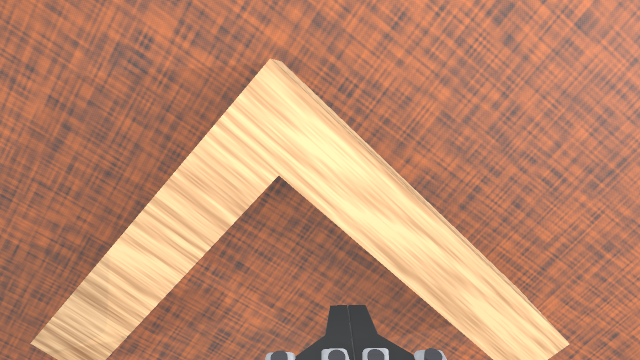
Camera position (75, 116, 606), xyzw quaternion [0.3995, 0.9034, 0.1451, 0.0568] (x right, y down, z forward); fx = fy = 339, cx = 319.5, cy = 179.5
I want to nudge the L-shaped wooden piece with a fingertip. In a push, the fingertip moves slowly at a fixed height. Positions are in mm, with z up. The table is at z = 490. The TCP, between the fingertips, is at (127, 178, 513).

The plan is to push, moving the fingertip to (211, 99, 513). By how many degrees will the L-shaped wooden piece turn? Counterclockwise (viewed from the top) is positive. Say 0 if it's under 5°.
-12

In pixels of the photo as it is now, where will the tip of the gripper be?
(7, 346)

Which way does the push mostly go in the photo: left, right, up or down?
left

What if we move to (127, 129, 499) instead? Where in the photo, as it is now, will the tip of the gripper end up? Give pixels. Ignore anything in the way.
(241, 216)

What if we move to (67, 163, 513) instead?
(453, 164)
